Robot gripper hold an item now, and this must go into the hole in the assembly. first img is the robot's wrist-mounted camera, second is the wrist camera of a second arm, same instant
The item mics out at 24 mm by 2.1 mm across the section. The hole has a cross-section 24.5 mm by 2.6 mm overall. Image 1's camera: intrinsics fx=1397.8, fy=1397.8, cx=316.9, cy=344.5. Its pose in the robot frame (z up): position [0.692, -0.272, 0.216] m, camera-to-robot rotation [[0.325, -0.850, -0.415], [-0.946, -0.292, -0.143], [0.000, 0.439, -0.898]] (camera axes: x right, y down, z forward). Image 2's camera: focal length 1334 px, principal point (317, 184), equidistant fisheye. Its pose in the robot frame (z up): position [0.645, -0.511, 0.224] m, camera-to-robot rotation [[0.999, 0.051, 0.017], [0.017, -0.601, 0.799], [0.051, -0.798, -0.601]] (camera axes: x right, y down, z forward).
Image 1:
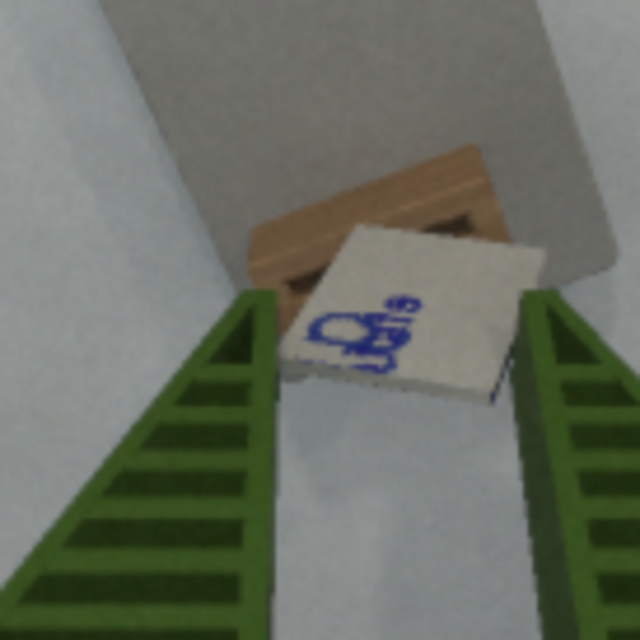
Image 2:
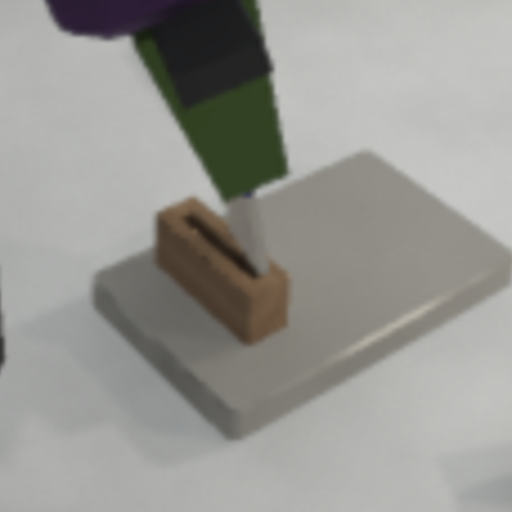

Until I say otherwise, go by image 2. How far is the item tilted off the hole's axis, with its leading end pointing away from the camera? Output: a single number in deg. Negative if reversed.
-16
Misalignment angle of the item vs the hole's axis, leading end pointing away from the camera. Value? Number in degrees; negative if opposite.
-16
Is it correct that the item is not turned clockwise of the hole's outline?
No
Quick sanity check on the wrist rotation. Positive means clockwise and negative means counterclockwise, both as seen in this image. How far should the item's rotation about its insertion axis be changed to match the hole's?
-22°
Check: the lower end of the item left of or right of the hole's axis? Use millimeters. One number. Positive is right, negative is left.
+6.0
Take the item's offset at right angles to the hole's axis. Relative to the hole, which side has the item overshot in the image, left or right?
Right
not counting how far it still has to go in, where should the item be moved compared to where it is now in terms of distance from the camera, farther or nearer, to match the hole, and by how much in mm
farther, 7.2 mm
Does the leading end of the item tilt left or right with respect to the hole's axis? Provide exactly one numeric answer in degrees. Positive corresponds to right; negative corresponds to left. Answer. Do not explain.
+11
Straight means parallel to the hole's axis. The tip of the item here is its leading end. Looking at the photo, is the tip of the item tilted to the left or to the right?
To the right.
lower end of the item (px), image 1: (450, 243)
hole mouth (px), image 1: (379, 259)
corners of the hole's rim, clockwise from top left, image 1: (286, 283), (466, 216), (473, 234), (294, 301)
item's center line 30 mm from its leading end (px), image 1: (385, 370)
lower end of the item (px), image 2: (249, 251)
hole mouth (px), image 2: (220, 243)
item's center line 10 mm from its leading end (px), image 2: (241, 205)
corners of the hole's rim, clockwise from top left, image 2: (180, 215), (190, 210), (262, 272), (252, 277)
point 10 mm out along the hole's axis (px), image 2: (220, 204)
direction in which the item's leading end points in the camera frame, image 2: [0.15, 0.92, 0.37]
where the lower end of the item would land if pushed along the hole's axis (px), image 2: (249, 266)
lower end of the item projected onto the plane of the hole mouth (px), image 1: (447, 232)
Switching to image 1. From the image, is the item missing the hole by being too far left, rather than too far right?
No
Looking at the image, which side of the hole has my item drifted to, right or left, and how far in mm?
Right, 9.1 mm
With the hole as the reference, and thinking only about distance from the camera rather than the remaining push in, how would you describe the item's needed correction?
Further from the camera
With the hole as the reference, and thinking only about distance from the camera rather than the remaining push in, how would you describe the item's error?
Closer to the camera than the target
